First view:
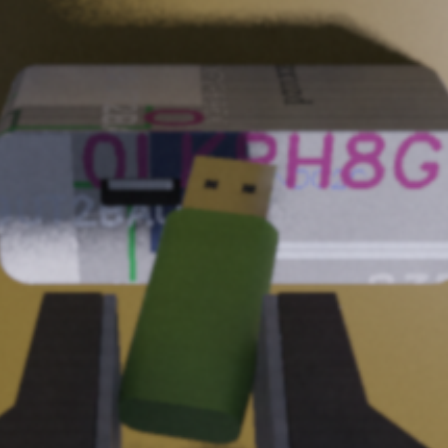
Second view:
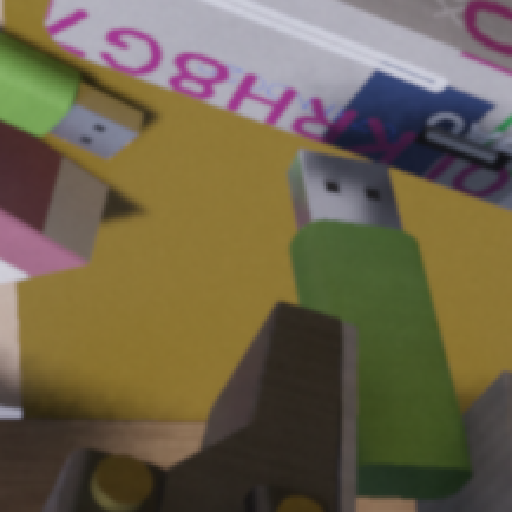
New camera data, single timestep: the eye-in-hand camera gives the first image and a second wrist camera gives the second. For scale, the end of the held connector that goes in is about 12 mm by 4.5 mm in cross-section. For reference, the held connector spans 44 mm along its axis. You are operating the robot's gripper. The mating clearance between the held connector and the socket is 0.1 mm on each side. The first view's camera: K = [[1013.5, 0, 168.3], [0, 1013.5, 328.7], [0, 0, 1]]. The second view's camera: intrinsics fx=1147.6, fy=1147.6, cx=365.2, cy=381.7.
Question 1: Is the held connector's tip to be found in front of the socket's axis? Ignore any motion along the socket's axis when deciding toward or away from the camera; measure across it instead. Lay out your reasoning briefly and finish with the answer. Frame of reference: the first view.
The first view: leading end at (236,170), socket at (140,192)
The second view: leading end at (337,167), socket at (464,149)
Let g be the gap along the axis, d the offset away from the first view's camera, and s the offset to the right in the first view
s ≈ 14.2 mm
In the first view it looks -3.8 mm out along the axis: 0.45 g + 0.89 d - 0.09 s = -3.8
In the second view it looks 3.9 mm out along the axis: 0.84 g - 0.49 d - 0.21 s = 3.9
Solving: g = 5.1 mm, d = -5.4 mm
So: Yes
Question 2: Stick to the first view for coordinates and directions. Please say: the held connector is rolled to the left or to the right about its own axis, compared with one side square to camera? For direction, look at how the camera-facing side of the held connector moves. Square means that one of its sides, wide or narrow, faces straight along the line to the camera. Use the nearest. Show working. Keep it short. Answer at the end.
Across its leading end, its midline runs from (195,166) to (277,175)
Square to the camera, that would run from (195,161) to (276,180)
So it's rolled about 8° to the left
So: Left
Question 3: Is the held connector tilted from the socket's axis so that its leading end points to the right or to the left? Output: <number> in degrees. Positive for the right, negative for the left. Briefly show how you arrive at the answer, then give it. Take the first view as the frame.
Leading end at (236,170)
30 mm back along its center line: (198,331)
If it were straight, that would be at (249,280)
The difference has a component of 51.1 px to the left
At about 8.15 px/mm, that's 51.1 / 8.15 = 6.3 mm
Its tail end leans asin(6.3 / 30) = 12° that way, so its leading end points to the right
So: 12
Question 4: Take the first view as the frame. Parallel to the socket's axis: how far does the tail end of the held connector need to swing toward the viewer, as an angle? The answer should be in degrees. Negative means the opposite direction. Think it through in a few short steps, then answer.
Leading end at (236,170)
30 mm back along its center line: (198,331)
If it were straight, that would be at (249,280)
The difference has a component of 57.6 px away from the viewer
At about 6.8 px/mm, that's 57.6 / 6.8 = 8.5 mm
Its tail end leans asin(8.5 / 30) = 16° that way, so its leading end points toward the viewer
So: 16
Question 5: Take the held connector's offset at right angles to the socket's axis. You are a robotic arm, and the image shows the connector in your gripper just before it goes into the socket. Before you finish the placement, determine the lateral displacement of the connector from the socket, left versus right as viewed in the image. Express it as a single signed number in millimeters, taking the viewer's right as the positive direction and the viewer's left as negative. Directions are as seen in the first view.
+14.2 mm
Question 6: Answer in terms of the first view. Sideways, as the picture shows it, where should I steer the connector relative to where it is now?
Further left
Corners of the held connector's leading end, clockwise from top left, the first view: (195,154), (278,163), (276,187), (195,177)
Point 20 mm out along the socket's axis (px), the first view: (137,259)
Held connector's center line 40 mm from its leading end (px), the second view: (397,451)
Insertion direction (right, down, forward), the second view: [0.13, -0.93, 0.35]
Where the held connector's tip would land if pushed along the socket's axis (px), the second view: (343,133)
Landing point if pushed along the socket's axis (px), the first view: (234,156)
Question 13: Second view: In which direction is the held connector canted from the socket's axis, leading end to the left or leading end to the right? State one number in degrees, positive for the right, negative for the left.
-17
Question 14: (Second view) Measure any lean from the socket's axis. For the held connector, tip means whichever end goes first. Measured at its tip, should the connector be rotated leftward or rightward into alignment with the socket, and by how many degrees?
Rightward, 17°
